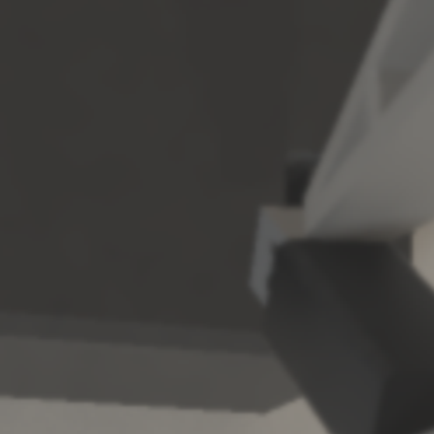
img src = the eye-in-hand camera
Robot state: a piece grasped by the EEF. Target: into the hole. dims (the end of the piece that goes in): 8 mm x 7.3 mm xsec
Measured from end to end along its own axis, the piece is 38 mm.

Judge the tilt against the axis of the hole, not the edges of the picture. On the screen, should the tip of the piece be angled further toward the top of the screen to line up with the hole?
No

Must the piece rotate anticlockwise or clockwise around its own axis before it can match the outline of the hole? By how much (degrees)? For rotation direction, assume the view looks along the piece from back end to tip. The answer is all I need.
clockwise, 3.1°

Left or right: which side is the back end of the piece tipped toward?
Right

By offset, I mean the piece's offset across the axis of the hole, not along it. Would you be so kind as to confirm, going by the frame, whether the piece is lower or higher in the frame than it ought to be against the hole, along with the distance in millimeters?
Lower, 7 mm

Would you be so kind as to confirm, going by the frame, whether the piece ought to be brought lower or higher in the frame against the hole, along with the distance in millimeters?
Higher, 7 mm

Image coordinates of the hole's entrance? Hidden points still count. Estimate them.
(321, 196)

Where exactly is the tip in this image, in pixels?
(290, 246)

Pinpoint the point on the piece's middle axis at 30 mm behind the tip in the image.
(394, 375)

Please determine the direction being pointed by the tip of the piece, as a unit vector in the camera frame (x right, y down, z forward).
[-0.27, -0.54, 0.80]

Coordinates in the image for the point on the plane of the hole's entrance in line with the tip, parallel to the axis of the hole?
(267, 263)

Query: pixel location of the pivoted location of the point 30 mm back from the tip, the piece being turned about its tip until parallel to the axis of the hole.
(401, 164)
